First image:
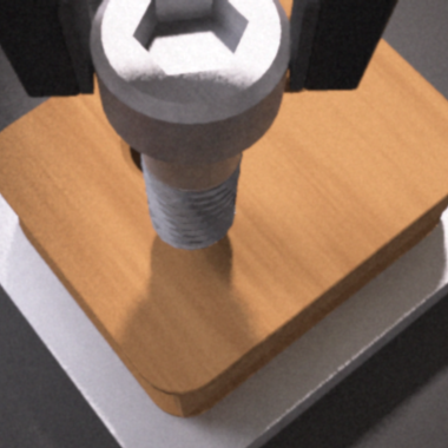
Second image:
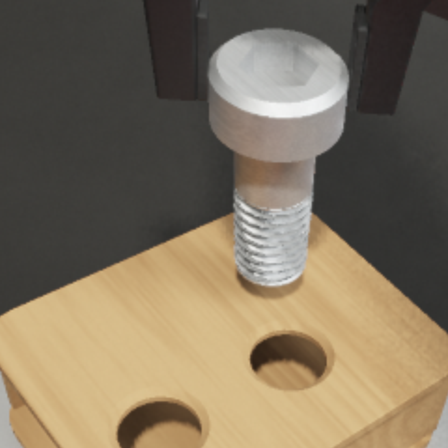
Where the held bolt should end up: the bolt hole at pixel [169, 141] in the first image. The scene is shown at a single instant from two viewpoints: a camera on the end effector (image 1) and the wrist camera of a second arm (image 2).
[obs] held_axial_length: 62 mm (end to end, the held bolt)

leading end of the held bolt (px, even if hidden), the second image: (270, 261)
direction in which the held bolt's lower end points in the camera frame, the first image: [0.01, 0.36, 0.93]
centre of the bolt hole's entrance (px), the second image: (288, 354)
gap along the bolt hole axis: 10 mm

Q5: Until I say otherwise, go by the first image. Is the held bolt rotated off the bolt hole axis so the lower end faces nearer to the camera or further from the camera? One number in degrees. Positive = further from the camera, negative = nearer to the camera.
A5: -2

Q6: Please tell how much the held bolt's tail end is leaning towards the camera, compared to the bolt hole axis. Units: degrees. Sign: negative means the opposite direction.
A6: -2
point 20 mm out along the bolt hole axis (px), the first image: (164, 97)
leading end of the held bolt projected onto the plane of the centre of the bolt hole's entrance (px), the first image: (192, 229)

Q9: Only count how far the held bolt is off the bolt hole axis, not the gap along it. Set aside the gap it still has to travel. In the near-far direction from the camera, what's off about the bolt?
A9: It's too near the camera.
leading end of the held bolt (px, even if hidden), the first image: (192, 212)
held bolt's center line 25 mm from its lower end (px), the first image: (191, 155)
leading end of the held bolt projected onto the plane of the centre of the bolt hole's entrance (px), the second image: (268, 288)

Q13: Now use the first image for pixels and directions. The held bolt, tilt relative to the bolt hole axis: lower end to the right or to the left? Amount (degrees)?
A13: left, 1 deg
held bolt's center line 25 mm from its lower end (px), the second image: (273, 192)

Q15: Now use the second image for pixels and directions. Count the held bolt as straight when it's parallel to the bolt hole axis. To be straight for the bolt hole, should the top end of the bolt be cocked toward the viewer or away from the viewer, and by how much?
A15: Away from the viewer, 3°

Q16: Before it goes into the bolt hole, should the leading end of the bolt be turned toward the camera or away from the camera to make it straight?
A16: toward
